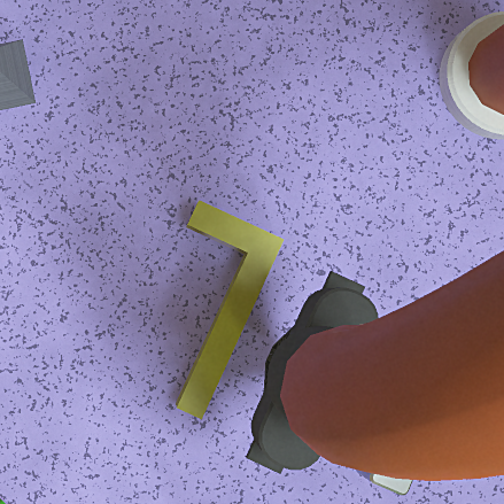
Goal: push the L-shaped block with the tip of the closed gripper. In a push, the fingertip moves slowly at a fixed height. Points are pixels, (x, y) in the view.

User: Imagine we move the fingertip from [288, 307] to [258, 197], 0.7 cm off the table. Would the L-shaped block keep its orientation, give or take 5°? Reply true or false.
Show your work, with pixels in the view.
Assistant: In the view, it goes mostly up.
The center of mass is at [227, 298].
The push's line passes right of the center of mass.
Pushing up, right of the center of mass, turns it counterclockwise.
Answer: false
